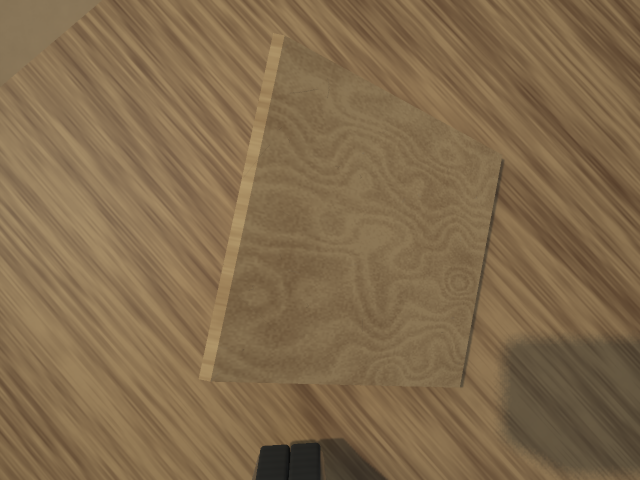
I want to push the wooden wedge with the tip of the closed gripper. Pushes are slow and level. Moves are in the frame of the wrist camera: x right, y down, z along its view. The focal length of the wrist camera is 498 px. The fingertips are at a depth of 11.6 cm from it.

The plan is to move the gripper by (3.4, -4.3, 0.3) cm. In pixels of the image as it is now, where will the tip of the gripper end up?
(434, 286)

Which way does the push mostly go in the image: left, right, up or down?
up

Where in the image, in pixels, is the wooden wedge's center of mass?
(343, 237)

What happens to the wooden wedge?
It slides, and turns counterclockwise by about 40° (seen from above).
